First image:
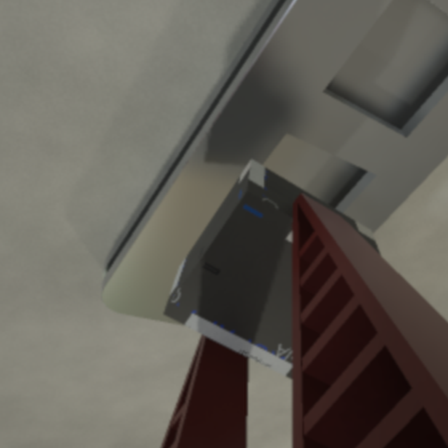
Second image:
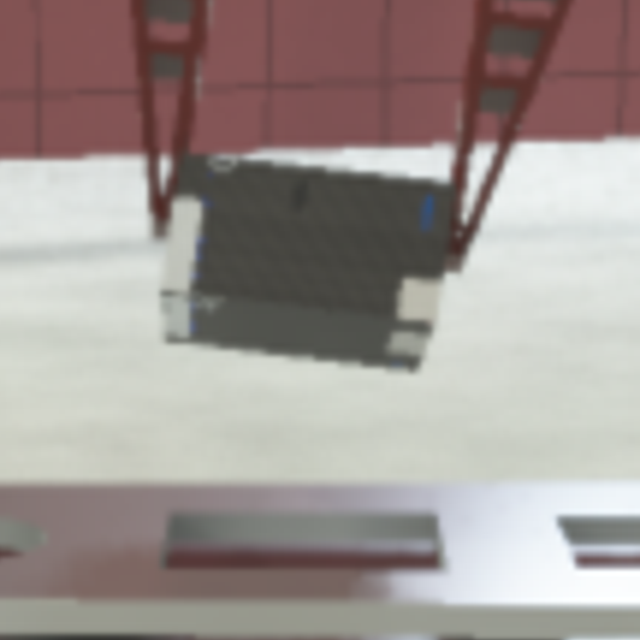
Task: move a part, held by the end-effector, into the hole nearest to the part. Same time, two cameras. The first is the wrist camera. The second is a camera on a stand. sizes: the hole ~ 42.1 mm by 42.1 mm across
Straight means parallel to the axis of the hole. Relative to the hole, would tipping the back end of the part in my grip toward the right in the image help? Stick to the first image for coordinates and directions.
Yes
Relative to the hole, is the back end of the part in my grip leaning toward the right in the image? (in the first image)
No
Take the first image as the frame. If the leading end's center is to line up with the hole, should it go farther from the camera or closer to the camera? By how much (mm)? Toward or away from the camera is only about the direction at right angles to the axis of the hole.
Farther, 12.5 mm
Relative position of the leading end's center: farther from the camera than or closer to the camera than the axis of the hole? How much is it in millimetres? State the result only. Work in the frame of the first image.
Closer, 12.5 mm
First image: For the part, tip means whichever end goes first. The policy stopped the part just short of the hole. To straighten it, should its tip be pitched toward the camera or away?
Its tip should be pitched toward the camera.
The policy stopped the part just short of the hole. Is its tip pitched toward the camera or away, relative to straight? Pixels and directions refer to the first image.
Its tip is pitched away from the camera.
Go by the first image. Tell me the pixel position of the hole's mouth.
(299, 197)
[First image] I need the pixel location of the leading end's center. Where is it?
(274, 248)
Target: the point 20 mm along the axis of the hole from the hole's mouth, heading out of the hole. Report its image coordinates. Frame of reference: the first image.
(315, 237)
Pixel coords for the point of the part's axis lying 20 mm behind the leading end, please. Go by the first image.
(273, 289)
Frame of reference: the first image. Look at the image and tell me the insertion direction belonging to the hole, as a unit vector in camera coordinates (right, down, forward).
[-0.21, -0.58, 0.79]
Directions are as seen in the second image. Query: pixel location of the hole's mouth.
(302, 539)
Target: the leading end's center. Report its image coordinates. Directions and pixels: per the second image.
(293, 332)
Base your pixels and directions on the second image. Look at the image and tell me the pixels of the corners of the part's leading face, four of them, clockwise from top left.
(160, 289), (436, 322), (417, 372), (163, 341)
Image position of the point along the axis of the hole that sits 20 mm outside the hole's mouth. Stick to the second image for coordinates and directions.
(304, 412)
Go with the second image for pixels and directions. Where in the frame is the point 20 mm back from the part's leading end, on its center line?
(311, 209)
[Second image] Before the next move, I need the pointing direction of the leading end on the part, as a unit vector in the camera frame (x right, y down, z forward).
[-0.16, 0.99, -0.05]
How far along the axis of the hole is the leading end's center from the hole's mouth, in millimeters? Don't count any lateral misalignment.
29.6 mm
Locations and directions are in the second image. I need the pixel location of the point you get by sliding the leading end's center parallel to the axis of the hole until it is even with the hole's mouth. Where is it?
(290, 515)
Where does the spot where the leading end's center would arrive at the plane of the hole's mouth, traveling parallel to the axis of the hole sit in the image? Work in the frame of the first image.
(256, 185)
